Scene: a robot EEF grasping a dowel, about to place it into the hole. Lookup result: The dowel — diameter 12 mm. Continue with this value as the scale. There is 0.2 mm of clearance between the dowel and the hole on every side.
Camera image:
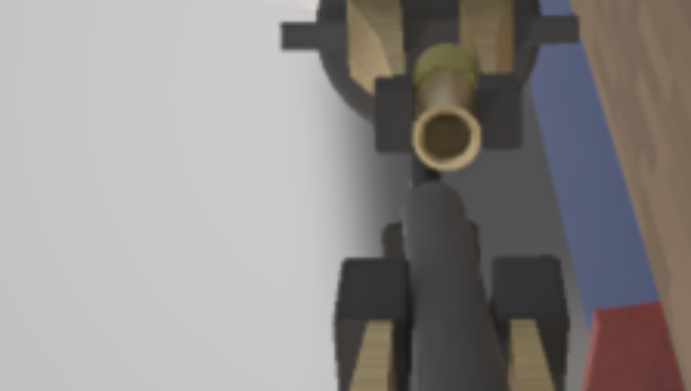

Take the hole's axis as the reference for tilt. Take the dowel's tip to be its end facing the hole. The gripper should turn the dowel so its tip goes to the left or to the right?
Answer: So the tip goes to the right.

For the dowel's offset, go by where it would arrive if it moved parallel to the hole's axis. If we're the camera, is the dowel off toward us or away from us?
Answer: toward us

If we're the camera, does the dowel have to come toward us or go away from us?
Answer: away from us

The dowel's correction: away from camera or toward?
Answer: Away from the camera.

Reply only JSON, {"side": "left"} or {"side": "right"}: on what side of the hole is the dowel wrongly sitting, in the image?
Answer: {"side": "left"}
